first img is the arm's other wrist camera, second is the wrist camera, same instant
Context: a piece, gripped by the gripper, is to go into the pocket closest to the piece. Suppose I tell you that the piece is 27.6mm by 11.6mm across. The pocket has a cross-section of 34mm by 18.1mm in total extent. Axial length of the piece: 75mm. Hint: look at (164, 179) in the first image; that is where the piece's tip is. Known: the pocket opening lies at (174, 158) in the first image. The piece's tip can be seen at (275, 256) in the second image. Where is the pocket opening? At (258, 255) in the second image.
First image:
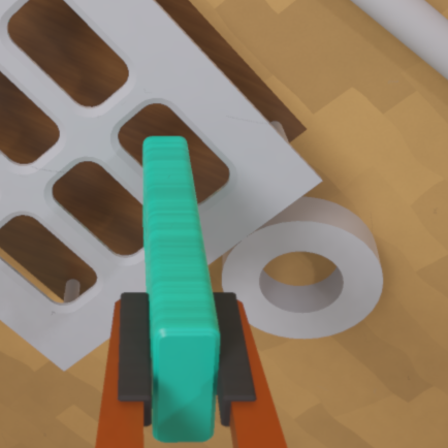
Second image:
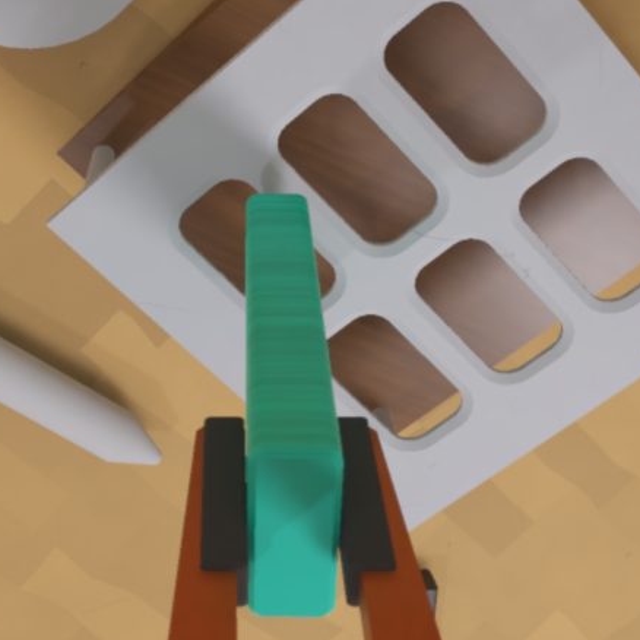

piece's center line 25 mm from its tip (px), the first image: (169, 232)
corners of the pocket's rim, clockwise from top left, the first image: (109, 137), (158, 97), (238, 178), (190, 215)
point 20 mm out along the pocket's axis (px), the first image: (178, 195)
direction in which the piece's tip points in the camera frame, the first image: [-0.02, -0.42, 0.91]
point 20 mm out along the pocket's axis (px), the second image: (262, 310)
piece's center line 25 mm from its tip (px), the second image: (280, 326)
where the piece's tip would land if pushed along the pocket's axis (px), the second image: (274, 240)
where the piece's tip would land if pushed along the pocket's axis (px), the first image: (163, 169)
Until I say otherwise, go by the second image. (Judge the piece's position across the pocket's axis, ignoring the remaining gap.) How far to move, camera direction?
3 mm away from the camera.
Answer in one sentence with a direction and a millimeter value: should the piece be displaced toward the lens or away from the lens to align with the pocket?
It should be displaced 3 mm away from the lens.
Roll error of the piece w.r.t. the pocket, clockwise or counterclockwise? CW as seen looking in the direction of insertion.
clockwise
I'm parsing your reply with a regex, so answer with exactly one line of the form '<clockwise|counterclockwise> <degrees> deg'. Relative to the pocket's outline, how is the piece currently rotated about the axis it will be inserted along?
clockwise 43 deg
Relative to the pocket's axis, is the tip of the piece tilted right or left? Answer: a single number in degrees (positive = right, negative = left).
1
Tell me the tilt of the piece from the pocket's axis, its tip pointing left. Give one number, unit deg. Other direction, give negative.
-1
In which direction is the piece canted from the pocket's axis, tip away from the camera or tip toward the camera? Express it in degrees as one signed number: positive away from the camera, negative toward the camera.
1
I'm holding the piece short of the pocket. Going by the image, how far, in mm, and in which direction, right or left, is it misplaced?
3 mm, right
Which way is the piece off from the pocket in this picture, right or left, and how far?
Right, 3 mm
